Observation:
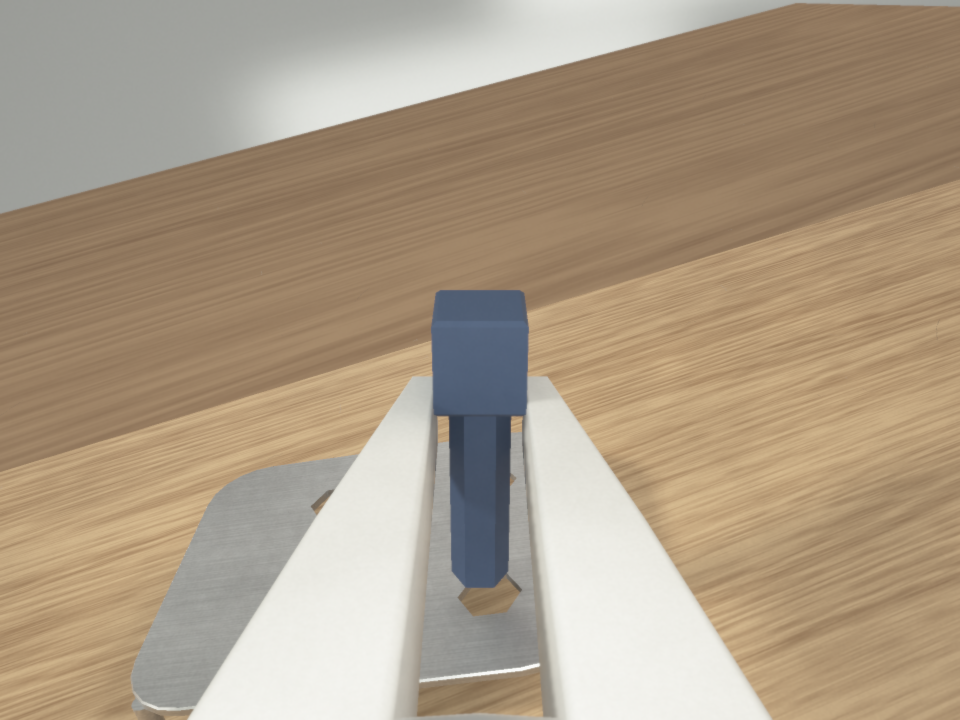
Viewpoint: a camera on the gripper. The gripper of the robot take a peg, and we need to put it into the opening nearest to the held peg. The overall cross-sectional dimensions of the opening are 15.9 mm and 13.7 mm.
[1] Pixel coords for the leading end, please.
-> (480, 573)
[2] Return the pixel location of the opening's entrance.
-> (489, 593)
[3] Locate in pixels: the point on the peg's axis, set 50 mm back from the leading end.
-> (480, 386)
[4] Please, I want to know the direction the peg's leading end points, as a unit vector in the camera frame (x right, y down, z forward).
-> [0.00, 0.90, 0.43]
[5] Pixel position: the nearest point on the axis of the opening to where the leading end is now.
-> (485, 575)
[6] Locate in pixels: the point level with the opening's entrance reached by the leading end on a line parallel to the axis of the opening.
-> (483, 590)
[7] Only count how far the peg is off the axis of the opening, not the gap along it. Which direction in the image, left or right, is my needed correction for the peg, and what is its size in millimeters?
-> Right, 1 mm
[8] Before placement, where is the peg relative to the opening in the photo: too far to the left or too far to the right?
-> It's too far to the left.
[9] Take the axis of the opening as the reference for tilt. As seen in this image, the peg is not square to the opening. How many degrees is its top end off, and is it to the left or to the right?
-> 10 degrees, to the right
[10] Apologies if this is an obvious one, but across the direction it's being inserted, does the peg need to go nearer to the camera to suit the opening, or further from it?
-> nearer
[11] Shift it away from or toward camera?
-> Toward
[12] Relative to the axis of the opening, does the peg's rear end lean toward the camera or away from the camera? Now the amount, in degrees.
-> Away, 1°
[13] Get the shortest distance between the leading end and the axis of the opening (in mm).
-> 2 mm
